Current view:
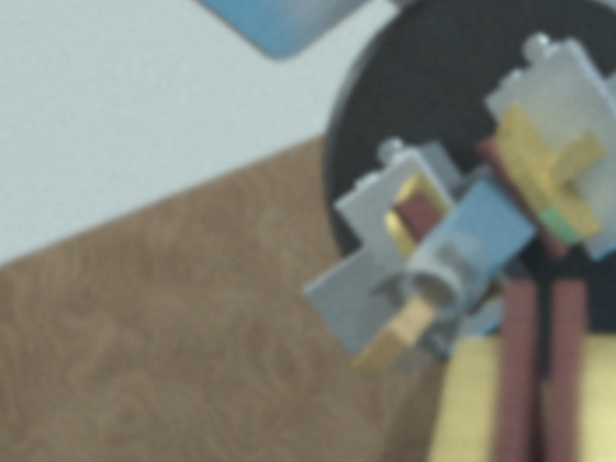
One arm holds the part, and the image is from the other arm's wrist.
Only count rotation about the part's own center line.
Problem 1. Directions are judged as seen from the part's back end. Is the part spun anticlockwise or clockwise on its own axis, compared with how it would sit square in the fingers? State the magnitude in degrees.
clockwise, 12 degrees
